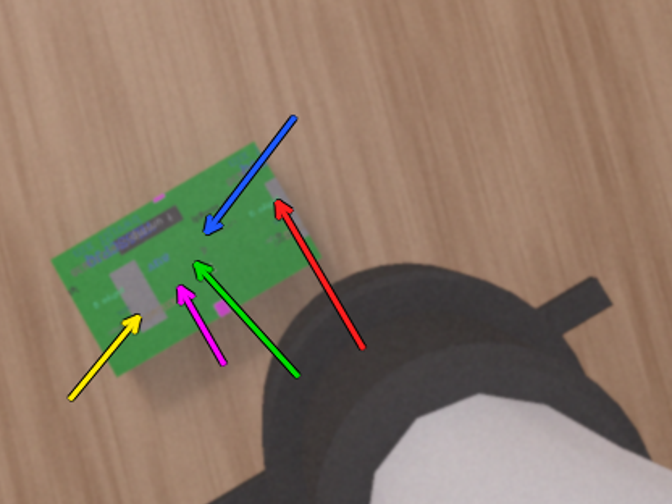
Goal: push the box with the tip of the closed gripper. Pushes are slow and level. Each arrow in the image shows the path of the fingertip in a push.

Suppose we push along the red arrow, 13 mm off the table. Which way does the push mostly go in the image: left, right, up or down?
up

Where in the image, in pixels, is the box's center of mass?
[188, 256]

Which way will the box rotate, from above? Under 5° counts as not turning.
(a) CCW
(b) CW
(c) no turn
a
